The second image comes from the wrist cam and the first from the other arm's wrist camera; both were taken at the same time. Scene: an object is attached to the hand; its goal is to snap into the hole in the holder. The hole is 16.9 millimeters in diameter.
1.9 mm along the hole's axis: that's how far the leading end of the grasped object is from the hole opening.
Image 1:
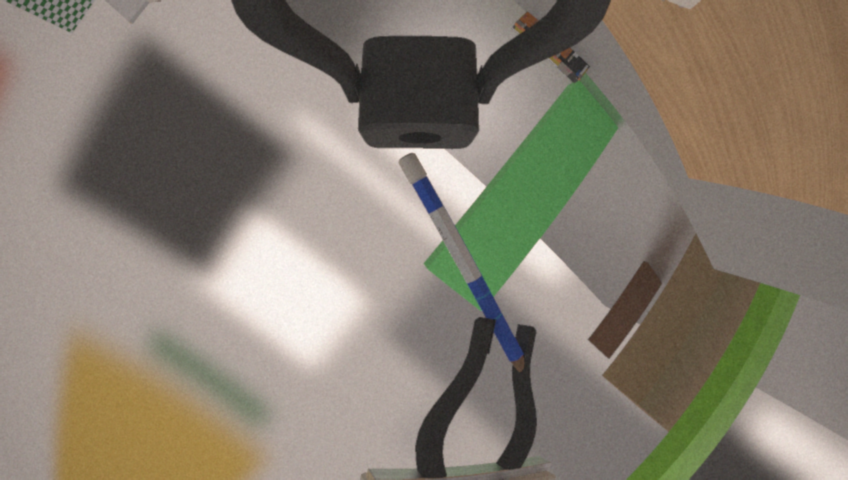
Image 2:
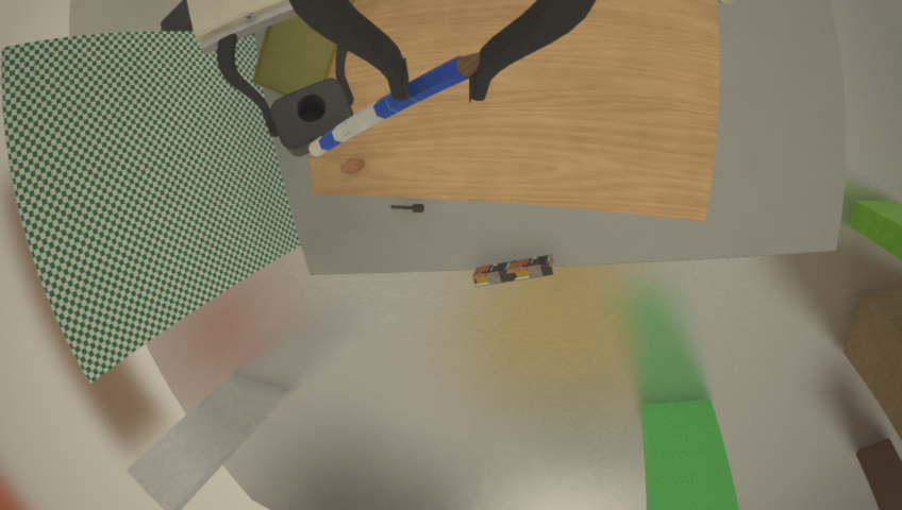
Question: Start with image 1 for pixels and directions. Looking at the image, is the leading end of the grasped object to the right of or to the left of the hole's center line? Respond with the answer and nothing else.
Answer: left

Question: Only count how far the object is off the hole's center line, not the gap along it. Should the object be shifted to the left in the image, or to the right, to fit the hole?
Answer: It should be shifted to the right.

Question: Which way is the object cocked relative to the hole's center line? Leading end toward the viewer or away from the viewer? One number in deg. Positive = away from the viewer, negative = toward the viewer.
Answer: -2

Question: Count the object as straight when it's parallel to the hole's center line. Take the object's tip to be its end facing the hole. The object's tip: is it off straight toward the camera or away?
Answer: Toward, by 2°.

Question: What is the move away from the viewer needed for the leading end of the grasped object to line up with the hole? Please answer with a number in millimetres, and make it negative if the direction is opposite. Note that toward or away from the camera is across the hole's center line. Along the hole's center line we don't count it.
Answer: -24

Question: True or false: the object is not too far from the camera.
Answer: False

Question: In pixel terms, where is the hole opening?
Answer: (420,138)

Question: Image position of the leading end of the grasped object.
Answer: (405,156)

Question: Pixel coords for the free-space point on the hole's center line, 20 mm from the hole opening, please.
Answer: (419,189)

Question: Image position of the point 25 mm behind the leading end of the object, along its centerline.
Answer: (432,204)

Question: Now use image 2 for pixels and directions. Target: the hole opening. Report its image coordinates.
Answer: (311,108)

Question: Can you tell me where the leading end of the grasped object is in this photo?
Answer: (315,149)

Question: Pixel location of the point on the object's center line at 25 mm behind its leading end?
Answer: (336,136)

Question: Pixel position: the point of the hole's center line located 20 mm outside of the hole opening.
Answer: (309,98)

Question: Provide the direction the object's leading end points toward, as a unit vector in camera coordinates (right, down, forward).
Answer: [-0.72, 0.04, 0.69]

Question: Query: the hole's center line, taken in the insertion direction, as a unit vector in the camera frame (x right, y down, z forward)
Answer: [-0.31, -0.14, 0.94]

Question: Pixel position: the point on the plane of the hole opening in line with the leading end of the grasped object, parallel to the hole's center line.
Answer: (315,150)

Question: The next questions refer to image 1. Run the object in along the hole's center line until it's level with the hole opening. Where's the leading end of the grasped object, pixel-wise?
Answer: (405,152)

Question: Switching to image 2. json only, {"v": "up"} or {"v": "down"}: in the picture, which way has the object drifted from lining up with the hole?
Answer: {"v": "down"}

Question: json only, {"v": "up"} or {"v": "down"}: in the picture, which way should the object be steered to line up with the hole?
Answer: {"v": "up"}

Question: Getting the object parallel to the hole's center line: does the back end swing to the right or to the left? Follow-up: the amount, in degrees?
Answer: 28 degrees left

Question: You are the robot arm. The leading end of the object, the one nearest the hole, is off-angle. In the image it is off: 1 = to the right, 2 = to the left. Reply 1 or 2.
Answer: 2

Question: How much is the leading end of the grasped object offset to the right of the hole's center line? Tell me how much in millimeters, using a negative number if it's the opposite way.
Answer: 3

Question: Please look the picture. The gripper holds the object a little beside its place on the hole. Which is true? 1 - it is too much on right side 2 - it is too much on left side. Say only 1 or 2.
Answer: 1
